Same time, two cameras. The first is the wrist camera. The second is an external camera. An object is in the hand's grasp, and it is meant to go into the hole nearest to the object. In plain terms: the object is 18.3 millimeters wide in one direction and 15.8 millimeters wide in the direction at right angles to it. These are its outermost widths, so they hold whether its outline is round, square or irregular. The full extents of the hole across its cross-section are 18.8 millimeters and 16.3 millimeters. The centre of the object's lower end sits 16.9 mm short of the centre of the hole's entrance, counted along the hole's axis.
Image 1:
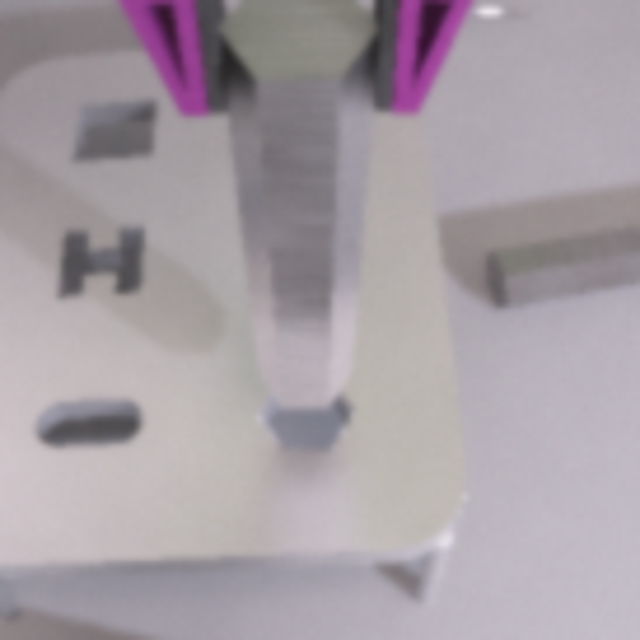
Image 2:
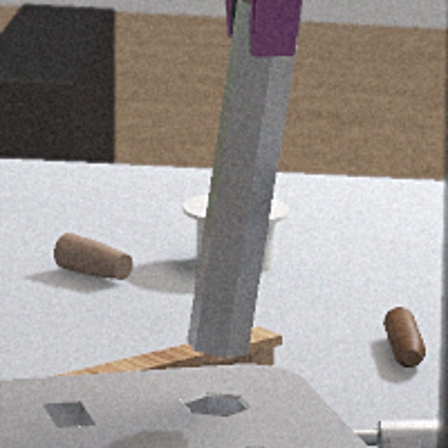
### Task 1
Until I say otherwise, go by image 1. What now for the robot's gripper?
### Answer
Tilt the object's tail end 7° to the far side, pivoting on its tip. Then guide it straight in.
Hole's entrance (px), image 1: (306, 412)
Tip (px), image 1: (305, 370)
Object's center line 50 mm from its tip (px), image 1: (302, 238)
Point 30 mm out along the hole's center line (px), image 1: (303, 334)
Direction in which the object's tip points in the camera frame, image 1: [-0.03, 0.24, 0.97]
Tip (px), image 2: (217, 348)
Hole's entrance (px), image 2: (216, 404)
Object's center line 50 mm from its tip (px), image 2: (243, 176)
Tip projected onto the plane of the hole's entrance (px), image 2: (215, 403)
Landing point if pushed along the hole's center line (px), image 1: (306, 412)
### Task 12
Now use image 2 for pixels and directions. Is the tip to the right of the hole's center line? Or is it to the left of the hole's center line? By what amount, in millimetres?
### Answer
Left, 0.1 mm
